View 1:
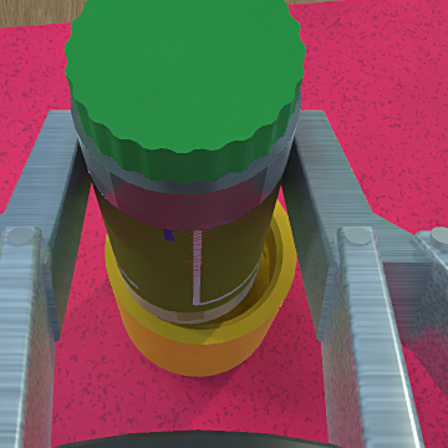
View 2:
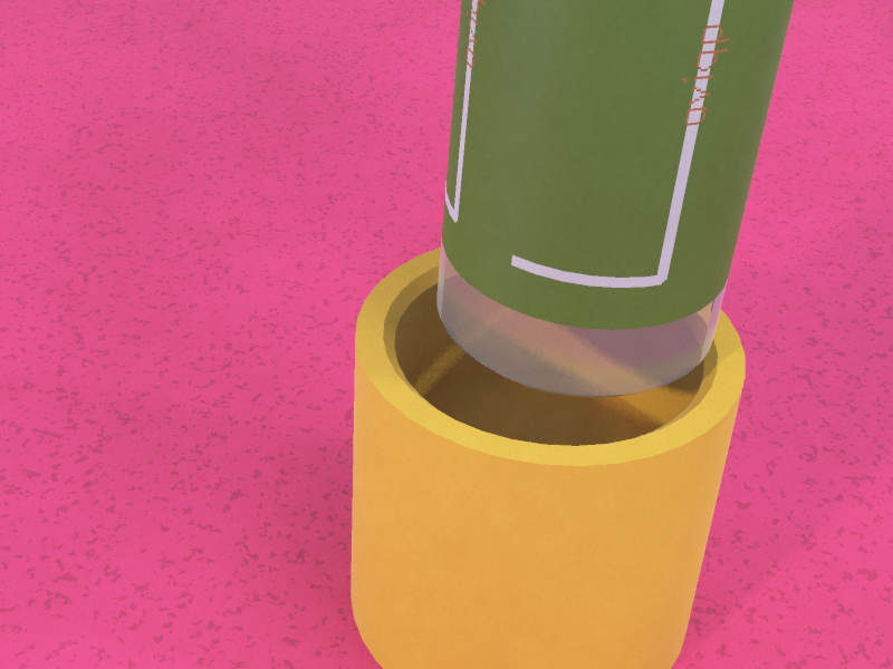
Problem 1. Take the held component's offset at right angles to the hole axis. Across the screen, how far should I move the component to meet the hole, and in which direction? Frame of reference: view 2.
3.6 mm to the left
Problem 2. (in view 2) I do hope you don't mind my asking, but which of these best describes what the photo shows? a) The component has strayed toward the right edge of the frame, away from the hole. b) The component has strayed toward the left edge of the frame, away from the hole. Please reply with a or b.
a
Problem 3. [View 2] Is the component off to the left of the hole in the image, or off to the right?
It's off to the right.
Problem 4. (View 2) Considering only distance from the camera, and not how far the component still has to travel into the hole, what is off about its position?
It is too far from the camera
